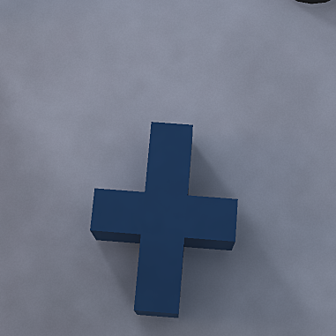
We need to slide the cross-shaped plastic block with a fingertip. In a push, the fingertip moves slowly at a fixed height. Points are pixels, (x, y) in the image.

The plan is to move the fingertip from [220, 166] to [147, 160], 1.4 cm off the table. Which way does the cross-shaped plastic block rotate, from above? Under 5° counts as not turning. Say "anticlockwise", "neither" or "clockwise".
anticlockwise
